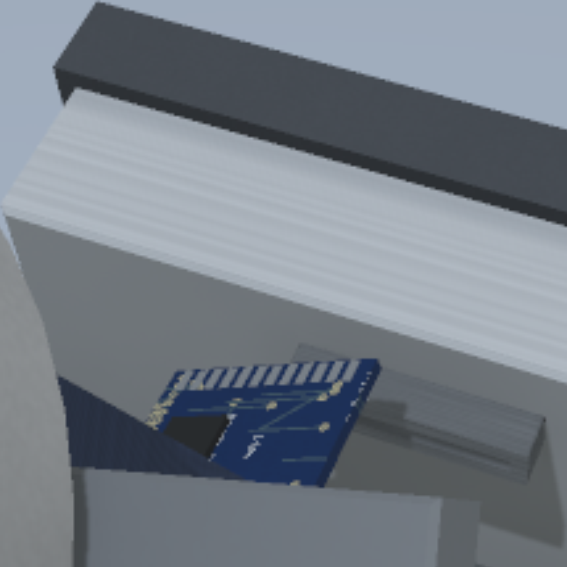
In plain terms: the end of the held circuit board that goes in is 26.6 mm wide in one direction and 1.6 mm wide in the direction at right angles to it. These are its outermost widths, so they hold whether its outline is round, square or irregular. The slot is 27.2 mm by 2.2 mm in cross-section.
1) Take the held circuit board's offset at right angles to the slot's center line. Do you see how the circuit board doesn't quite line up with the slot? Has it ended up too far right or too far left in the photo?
It's ended up too far left.
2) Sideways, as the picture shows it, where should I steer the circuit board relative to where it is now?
Further right
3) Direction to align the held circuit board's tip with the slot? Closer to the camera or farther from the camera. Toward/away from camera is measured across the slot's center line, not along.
farther
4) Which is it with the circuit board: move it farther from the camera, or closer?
Move it farther from the camera, 6 mm.
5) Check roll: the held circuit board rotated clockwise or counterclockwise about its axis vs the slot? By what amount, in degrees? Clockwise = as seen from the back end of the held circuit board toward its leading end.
counterclockwise, 22.6°
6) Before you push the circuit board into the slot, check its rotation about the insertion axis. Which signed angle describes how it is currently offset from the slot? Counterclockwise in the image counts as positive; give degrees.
+22.6°
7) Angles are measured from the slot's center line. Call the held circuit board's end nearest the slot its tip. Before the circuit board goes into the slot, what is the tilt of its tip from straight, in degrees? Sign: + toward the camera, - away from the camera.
-13.5°
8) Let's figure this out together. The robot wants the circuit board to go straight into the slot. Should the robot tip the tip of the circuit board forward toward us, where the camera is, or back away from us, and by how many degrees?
Forward toward us, 13.5 degrees.
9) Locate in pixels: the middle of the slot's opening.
(403, 433)
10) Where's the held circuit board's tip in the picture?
(277, 368)
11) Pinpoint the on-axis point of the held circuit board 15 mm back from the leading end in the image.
(229, 455)
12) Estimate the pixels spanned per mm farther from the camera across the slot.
4.1
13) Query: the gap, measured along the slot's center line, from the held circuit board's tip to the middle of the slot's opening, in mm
3 mm
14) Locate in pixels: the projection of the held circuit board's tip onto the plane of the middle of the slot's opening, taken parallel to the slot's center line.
(287, 348)
